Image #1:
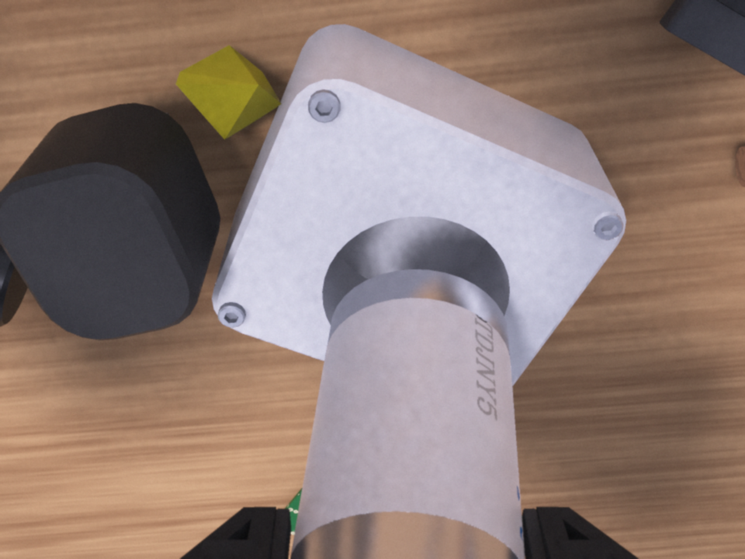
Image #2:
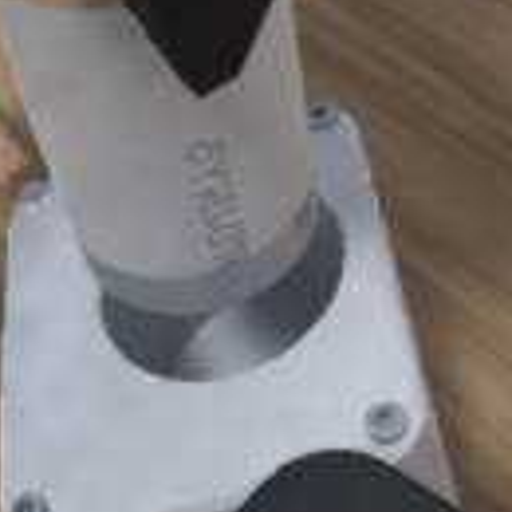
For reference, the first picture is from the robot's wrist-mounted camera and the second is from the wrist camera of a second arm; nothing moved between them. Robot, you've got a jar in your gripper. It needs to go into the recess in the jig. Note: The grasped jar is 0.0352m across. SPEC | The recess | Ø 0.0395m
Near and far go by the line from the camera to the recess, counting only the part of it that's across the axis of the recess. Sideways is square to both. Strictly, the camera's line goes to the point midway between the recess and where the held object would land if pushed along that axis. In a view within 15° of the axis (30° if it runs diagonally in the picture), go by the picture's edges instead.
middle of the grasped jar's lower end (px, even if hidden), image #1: (418, 330)
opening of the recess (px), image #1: (415, 297)
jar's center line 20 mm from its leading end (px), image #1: (414, 407)
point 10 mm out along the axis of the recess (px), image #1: (418, 326)
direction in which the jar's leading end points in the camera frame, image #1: [0.08, -0.65, 0.76]
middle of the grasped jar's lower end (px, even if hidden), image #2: (199, 222)
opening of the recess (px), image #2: (219, 270)
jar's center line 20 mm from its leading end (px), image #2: (173, 123)
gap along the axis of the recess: 11 mm
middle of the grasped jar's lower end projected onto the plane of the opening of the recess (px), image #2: (221, 268)
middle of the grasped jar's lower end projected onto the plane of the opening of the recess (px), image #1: (416, 299)

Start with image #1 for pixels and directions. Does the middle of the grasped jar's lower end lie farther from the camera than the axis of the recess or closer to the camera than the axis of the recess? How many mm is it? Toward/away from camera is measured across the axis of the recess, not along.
0 mm

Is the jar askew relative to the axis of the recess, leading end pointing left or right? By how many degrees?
5° right

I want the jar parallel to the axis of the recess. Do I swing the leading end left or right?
left

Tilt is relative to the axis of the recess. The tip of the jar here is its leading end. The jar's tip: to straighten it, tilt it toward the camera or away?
Away, by 5°.

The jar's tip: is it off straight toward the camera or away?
Toward, by 5°.

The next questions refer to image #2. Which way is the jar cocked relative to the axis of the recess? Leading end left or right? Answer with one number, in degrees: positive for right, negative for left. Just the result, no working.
-6

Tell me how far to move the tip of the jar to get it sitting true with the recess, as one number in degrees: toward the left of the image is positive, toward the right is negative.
-6°
